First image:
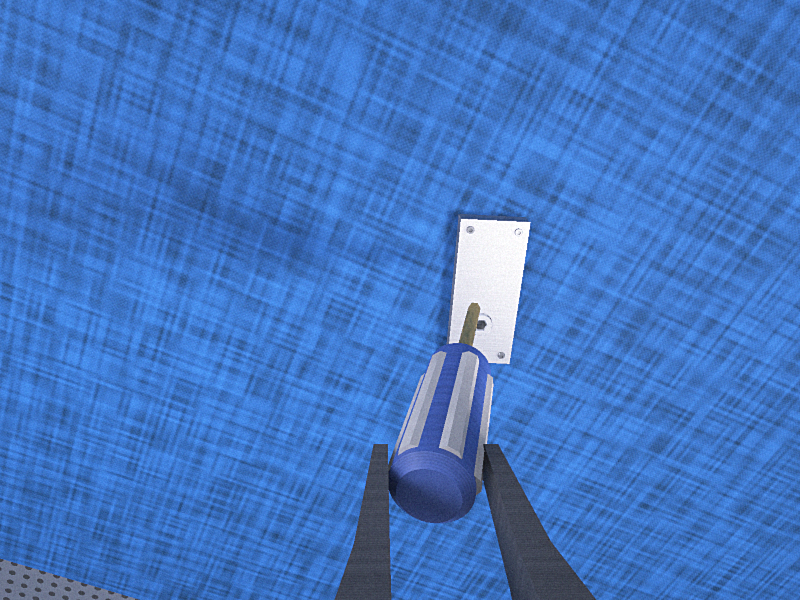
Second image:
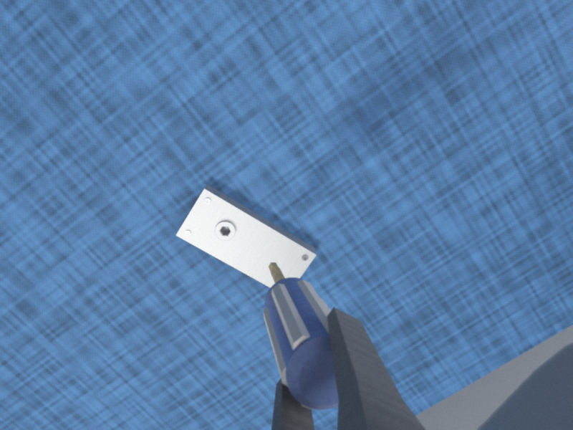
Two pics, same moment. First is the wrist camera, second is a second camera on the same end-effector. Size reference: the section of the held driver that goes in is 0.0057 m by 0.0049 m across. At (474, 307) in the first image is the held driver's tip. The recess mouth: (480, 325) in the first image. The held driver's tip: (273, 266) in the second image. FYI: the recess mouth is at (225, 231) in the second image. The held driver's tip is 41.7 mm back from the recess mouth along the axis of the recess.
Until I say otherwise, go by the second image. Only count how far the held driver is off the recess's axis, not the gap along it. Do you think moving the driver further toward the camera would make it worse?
No

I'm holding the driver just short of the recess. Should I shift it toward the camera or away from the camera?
I should shift it toward the camera.

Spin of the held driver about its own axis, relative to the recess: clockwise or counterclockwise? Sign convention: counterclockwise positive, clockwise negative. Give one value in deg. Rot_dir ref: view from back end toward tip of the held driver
2

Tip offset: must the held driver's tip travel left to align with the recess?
yes

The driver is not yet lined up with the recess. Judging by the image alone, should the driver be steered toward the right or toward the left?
Toward the left

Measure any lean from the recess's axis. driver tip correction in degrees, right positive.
5

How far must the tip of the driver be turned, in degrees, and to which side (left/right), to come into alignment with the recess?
5 degrees, right

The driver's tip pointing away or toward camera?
away
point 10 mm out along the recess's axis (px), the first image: (483, 333)
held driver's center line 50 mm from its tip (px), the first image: (462, 356)
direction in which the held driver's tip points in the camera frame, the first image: [0.22, -0.36, 0.91]
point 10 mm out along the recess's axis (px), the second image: (223, 237)
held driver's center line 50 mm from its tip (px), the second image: (286, 294)
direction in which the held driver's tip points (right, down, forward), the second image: [-0.15, -0.14, 0.98]
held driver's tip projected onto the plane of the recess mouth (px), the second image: (272, 238)
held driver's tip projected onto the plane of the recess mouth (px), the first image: (464, 277)

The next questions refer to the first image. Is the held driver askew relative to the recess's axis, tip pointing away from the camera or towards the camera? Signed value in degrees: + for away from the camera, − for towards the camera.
5

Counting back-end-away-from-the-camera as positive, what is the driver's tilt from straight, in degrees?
-5 degrees

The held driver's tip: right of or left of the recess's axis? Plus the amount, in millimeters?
left, 0.2 mm

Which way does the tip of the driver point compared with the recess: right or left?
Right
